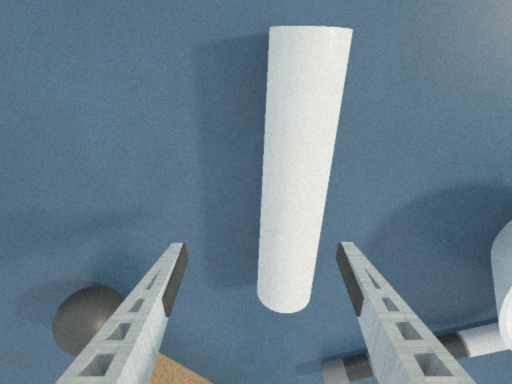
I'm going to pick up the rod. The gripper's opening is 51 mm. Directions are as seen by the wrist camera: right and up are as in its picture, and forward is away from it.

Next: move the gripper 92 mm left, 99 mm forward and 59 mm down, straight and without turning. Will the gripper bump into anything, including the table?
Yes

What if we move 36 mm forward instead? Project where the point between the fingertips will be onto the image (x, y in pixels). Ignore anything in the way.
(260, 234)

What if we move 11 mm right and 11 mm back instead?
(297, 258)

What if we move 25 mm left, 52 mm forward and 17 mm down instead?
(212, 262)

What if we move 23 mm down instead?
(261, 317)

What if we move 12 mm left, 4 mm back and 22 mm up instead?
(226, 186)

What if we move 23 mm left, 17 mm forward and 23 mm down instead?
(204, 298)

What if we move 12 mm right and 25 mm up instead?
(296, 178)

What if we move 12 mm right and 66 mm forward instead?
(280, 227)
